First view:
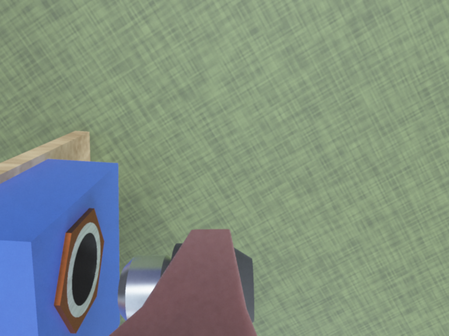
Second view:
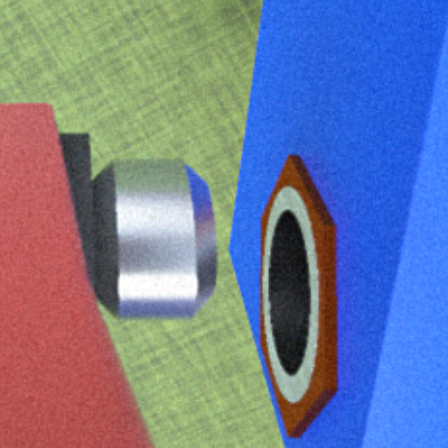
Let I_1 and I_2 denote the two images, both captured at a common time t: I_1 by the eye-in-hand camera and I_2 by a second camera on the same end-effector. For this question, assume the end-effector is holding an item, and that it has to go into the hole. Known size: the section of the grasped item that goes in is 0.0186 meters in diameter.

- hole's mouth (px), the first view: (85, 268)
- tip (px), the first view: (125, 290)
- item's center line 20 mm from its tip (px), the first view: (198, 289)
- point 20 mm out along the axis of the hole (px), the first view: (160, 272)
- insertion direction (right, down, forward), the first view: [-1.00, -0.06, -0.01]
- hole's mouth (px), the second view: (287, 290)
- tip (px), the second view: (207, 237)
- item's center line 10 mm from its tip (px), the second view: (124, 237)
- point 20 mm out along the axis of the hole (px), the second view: (123, 275)
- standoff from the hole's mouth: 10 mm
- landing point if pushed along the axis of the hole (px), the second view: (294, 244)
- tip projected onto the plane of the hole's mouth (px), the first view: (86, 288)

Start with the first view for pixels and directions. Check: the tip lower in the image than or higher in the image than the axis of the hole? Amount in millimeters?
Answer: 5 mm lower

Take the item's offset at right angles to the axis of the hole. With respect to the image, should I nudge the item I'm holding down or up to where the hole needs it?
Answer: up

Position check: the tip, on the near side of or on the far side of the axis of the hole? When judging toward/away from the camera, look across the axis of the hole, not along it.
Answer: far side

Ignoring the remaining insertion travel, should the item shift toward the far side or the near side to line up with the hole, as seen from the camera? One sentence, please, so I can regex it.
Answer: It should shift toward the near side.

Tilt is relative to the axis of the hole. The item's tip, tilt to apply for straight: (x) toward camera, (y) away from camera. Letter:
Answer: x

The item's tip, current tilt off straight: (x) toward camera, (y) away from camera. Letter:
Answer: y

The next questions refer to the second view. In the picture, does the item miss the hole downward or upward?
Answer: It misses upward in the picture.

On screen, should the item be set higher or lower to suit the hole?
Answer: lower
